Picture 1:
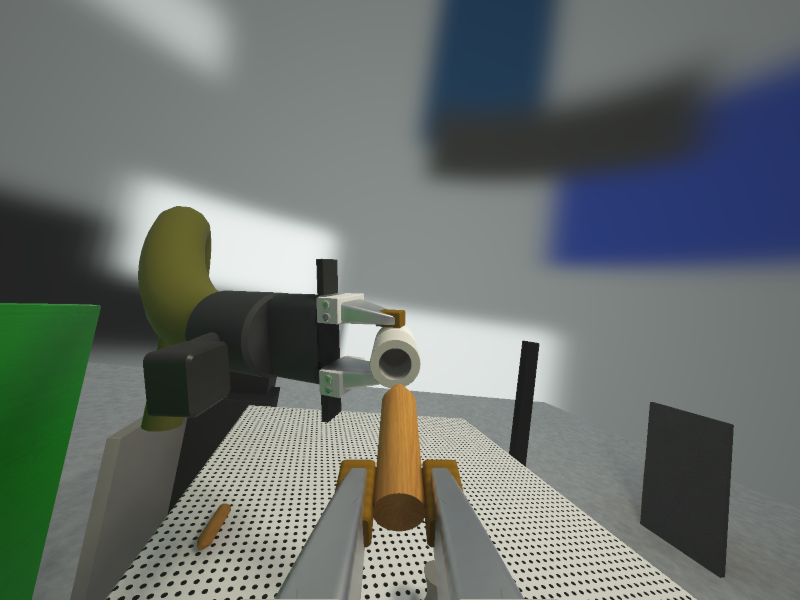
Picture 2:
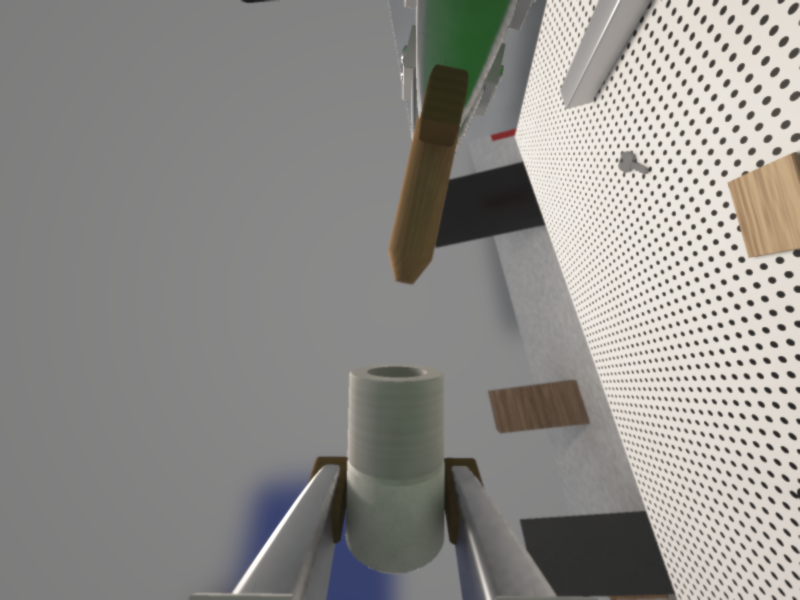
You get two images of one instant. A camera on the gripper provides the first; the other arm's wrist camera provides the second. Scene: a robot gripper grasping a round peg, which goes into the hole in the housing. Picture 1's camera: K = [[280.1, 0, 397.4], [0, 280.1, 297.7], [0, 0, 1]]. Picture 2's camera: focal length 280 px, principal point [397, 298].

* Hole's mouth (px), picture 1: [395, 364]
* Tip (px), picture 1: [398, 389]
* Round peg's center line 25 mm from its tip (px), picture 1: [398, 430]
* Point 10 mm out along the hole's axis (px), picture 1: [395, 370]
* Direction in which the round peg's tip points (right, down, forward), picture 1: [0.00, -0.31, 0.95]
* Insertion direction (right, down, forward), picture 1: [-0.02, -0.11, 0.99]
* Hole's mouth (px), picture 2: [396, 371]
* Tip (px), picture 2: [404, 282]
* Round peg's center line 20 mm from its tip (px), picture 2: [417, 222]
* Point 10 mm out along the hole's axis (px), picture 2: [397, 338]
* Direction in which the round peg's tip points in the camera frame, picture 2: [-0.21, 0.98, -0.06]
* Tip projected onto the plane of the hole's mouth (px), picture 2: [403, 370]
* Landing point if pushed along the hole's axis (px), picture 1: [397, 367]

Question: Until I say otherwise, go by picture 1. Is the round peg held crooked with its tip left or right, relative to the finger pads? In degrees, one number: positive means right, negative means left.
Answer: 0

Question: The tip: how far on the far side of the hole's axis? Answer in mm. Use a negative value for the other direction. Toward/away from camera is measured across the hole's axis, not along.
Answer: 2.1

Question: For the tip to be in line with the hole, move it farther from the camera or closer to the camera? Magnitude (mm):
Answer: 2.1 mm closer

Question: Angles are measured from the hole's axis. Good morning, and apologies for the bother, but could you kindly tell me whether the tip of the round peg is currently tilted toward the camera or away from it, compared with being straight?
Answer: Toward

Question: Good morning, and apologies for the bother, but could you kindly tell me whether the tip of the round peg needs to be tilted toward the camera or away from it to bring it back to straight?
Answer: Away

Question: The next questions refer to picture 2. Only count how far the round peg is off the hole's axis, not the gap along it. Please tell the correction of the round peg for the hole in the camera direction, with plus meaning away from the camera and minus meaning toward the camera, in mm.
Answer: -1.4 mm

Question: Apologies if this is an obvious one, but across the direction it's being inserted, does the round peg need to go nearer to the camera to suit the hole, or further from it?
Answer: nearer
